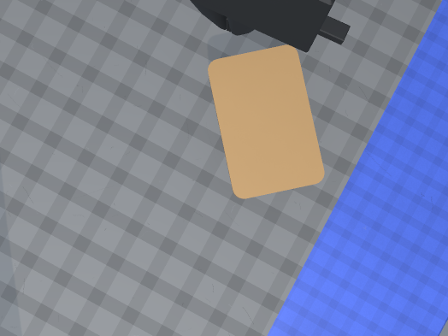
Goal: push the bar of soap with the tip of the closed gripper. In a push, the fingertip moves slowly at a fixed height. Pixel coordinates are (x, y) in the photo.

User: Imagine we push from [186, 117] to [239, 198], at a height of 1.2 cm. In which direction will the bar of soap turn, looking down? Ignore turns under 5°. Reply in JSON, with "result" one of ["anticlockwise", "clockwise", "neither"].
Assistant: {"result": "anticlockwise"}

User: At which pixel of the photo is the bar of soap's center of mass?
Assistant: [264, 124]

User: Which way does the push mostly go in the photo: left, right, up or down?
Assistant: down
